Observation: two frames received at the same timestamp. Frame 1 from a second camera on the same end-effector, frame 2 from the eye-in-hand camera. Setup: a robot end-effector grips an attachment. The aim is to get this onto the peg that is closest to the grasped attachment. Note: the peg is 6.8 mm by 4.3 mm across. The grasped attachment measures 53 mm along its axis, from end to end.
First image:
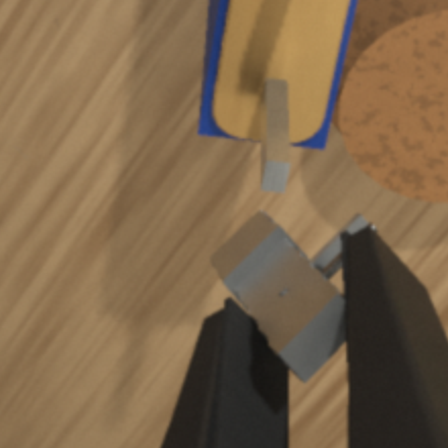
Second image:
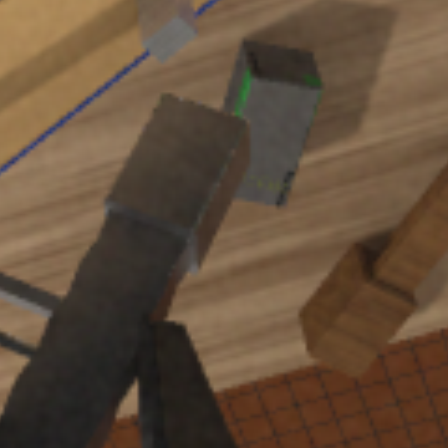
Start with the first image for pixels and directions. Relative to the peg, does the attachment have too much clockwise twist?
Yes.

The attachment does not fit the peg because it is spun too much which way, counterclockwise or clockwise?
clockwise

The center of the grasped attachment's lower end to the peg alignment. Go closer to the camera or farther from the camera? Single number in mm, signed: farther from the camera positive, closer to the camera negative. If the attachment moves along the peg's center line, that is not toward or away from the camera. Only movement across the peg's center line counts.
-0.6

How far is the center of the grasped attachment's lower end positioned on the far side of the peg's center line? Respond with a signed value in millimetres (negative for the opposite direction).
0.6

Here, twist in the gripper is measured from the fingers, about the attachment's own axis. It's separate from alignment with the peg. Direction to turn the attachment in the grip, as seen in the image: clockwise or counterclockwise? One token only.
clockwise

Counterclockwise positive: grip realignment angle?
-7°

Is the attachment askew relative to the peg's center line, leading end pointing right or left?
left

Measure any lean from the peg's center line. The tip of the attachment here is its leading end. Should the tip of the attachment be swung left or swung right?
It should be swung right.

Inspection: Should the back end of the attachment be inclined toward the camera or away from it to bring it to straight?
The back end should be inclined 32° away from the camera.

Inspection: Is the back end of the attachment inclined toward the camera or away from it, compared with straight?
The back end is inclined 32° toward the camera.

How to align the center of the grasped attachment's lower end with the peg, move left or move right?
right

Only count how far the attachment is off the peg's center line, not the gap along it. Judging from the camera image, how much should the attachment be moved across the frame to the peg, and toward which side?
3.9 mm toward the right
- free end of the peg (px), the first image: (275, 176)
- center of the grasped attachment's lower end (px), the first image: (252, 253)
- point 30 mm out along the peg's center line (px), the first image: (278, 304)
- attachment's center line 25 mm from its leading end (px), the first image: (280, 287)
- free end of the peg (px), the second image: (169, 39)
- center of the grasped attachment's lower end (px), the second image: (207, 127)
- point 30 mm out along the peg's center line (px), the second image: (187, 169)
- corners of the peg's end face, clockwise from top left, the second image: (141, 44), (177, 15), (198, 34), (161, 63)
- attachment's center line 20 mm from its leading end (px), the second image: (141, 254)
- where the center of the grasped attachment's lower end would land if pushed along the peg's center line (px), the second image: (194, 51)
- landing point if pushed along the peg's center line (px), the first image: (253, 179)

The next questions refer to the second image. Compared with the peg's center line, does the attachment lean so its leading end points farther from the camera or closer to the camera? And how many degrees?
16° closer

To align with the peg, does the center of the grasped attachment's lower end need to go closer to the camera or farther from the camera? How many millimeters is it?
2.4 mm closer

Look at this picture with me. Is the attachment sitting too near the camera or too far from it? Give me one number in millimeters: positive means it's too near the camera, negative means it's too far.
-2.4 mm
